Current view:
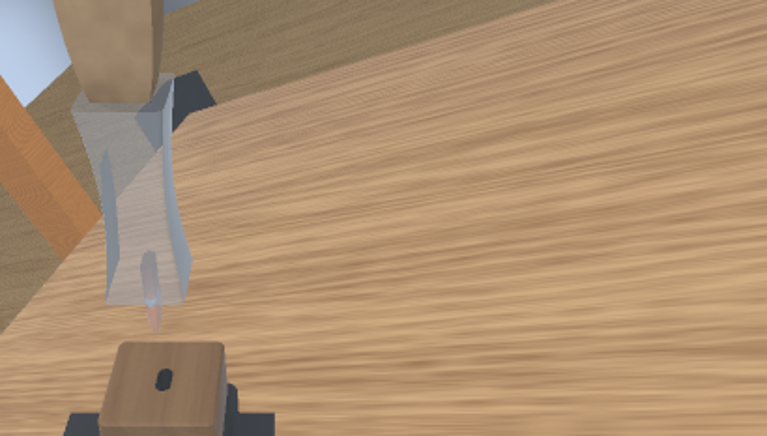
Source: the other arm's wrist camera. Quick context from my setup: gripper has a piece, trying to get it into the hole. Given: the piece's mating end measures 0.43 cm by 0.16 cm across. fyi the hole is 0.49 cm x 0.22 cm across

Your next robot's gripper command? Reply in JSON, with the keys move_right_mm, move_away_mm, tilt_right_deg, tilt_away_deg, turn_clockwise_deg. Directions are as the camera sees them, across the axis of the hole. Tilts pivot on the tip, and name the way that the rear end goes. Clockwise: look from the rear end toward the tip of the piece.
{"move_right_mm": 0.0, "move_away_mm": 0.0, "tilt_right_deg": 0, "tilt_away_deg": 0, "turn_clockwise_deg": 0}
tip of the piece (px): (157,327)
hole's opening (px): (164,379)
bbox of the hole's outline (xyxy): [155, 368, 173, 390]
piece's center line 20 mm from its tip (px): (138,191)
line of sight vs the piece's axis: 54°
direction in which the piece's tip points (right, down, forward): [0.00, 0.77, 0.64]
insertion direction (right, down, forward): [0.00, 0.77, 0.64]

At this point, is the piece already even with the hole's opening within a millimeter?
no
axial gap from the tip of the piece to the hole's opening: 9 mm
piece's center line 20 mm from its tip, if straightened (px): (138,190)
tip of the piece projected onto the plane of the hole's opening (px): (164,379)
